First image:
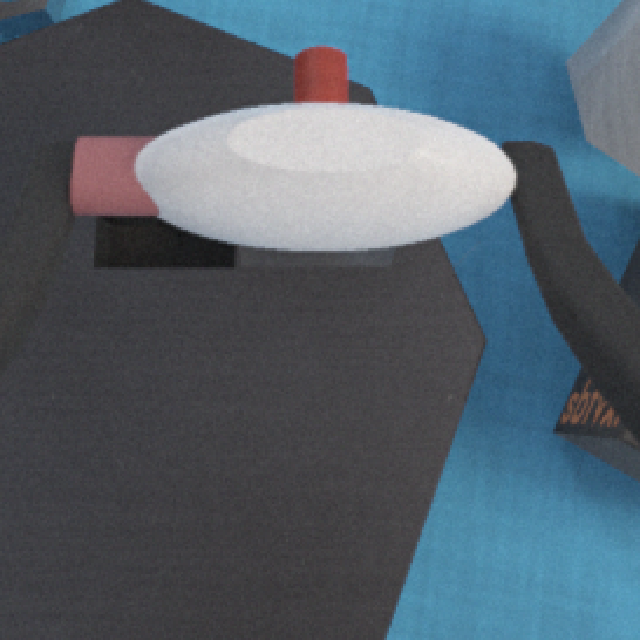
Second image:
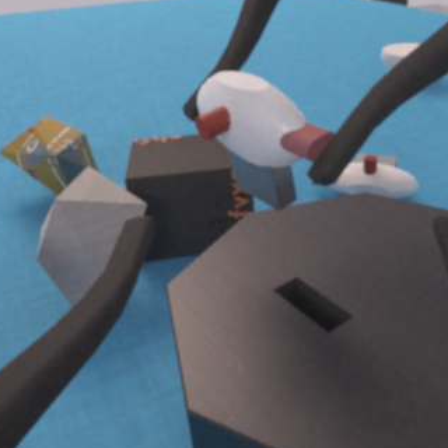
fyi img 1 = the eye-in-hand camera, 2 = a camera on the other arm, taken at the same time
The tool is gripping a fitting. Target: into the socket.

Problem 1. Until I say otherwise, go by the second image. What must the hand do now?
Tilt the fitting's top 8° to the right and 5° away from the viewer, pivoting on its tip. Shift the fitting 12 mm to the right and 22 mm toward the viewer. Then guide it straight in.

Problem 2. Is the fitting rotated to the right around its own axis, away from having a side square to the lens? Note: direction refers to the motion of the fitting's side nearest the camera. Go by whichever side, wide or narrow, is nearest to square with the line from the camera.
yes
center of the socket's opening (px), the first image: [165, 239]
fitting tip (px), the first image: [315, 244]
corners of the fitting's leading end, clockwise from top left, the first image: [246, 222], [383, 223], [385, 265], [245, 265]
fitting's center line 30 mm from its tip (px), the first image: [322, 161]
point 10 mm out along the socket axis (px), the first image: [157, 229]
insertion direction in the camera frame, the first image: [0.00, 0.32, 0.95]
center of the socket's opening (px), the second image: [311, 302]
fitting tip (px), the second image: [266, 194]
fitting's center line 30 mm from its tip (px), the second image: [246, 102]
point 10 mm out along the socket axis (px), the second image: [311, 274]
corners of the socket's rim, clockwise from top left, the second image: [272, 290], [297, 276], [353, 316], [328, 333]
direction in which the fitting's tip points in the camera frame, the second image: [0.15, 0.83, 0.54]
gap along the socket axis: 23 mm
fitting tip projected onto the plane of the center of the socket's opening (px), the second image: [269, 258]
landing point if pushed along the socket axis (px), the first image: [312, 266]

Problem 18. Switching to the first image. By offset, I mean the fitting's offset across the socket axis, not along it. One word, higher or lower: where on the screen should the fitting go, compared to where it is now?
higher

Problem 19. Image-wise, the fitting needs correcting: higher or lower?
Higher
